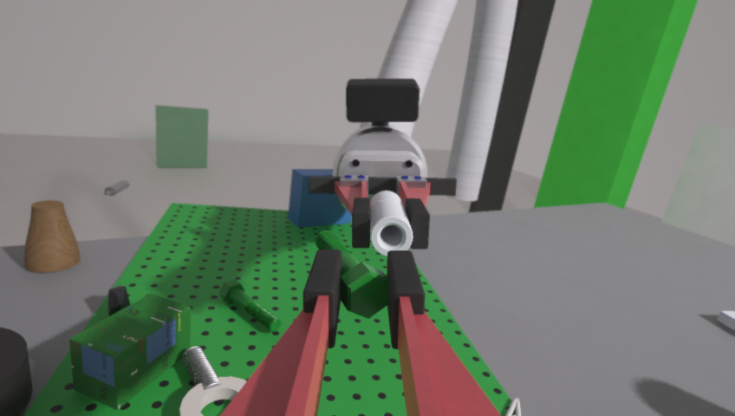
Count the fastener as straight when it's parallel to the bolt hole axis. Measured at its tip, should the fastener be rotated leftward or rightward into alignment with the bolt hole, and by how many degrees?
Rightward, 20°

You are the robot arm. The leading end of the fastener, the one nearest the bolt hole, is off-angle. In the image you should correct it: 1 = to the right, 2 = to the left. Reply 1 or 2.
1

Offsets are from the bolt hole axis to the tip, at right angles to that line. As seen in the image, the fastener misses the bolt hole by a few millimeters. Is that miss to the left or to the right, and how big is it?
To the left, 25.5 mm

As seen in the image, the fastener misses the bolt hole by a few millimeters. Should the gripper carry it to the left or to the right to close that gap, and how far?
To the right, 25.5 mm

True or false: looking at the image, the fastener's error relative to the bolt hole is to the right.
False
